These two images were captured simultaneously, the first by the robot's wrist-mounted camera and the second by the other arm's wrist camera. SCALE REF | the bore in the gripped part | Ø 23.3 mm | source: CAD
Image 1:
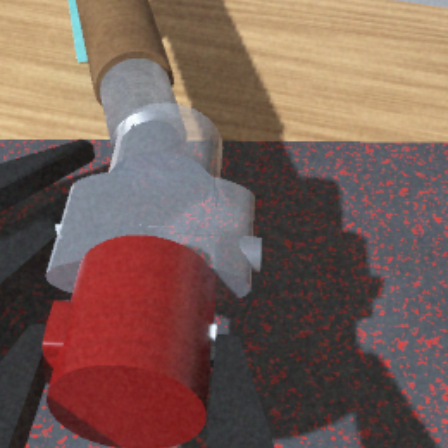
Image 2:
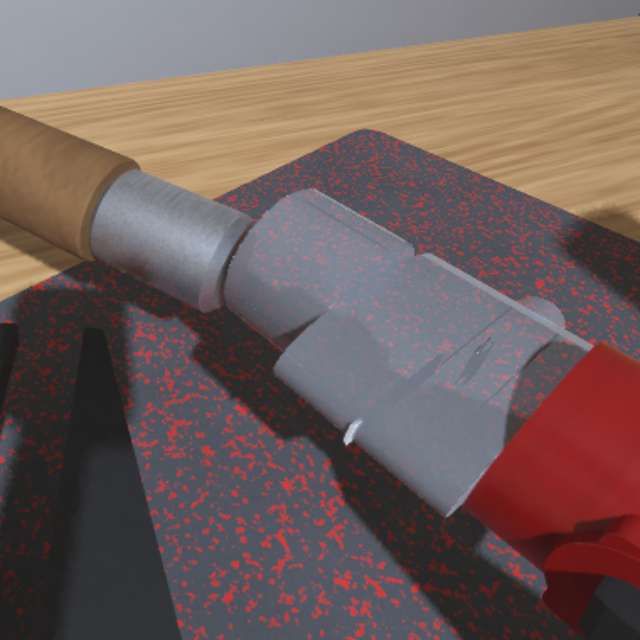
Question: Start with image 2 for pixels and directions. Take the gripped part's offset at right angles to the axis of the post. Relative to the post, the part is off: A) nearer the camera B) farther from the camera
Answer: B
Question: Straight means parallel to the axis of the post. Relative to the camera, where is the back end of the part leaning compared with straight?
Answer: Toward the camera
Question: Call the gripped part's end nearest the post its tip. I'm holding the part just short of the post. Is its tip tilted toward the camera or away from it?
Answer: Away from the camera.
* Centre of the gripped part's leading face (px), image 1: x=170, y=145
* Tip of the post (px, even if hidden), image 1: x=150, y=146
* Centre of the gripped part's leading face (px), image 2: x=275, y=252
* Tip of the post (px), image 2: x=235, y=268
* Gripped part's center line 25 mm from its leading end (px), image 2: x=388, y=329
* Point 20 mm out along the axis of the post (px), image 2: x=332, y=312
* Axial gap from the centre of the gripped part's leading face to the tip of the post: 5.7 mm
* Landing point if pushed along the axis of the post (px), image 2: x=249, y=241
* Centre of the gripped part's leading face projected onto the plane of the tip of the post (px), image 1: x=166, y=132
